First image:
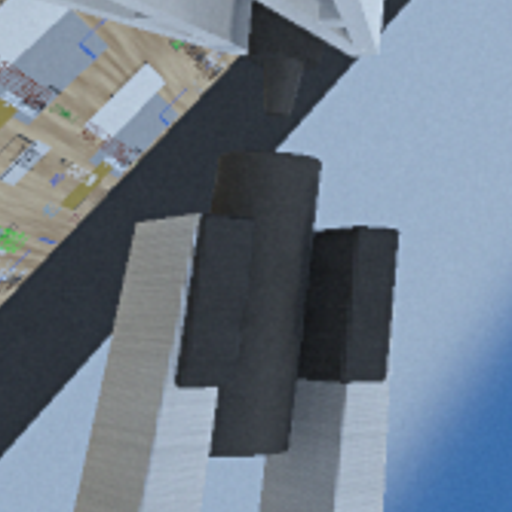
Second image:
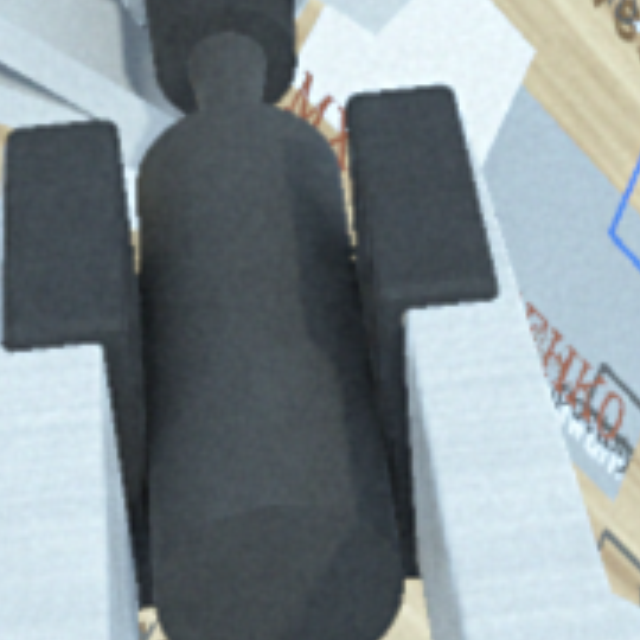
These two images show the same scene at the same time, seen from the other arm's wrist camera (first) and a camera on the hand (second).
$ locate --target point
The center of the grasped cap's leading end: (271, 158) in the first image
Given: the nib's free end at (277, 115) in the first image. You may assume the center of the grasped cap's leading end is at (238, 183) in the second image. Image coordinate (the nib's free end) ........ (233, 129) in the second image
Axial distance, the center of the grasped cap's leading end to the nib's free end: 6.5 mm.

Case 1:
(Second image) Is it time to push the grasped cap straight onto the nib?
Yes. It's lined up and straight, so push it straight on.
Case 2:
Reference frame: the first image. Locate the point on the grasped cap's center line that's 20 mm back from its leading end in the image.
(252, 297)
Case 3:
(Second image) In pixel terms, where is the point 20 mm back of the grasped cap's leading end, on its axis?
(257, 369)
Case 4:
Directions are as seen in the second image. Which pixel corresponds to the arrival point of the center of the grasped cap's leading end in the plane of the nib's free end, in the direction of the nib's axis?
(233, 130)
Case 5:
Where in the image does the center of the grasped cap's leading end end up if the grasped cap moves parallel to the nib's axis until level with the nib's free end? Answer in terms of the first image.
(277, 115)
